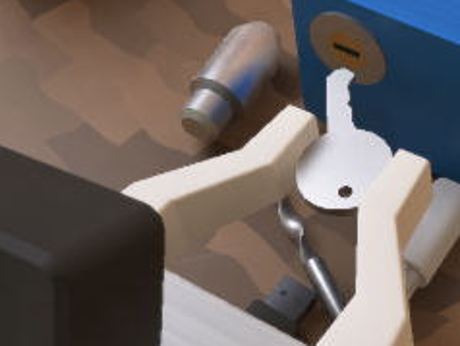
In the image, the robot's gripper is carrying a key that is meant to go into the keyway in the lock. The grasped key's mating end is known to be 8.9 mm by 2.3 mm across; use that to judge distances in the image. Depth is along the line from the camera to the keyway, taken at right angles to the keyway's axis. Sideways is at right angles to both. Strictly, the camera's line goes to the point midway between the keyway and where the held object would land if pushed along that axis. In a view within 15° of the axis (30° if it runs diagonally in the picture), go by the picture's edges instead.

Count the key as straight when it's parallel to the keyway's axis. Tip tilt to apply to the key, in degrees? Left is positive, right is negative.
-30°
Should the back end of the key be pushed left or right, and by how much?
Left, 30°
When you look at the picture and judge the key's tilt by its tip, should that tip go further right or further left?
The tip should go further right.
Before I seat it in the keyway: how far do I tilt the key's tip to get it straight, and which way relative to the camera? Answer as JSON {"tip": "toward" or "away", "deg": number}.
{"tip": "toward", "deg": 18}
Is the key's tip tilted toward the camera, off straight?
No.
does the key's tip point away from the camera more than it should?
yes
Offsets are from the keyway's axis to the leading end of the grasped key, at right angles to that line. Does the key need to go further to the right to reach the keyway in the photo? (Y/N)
N
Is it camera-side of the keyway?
Yes.
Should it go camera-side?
No.
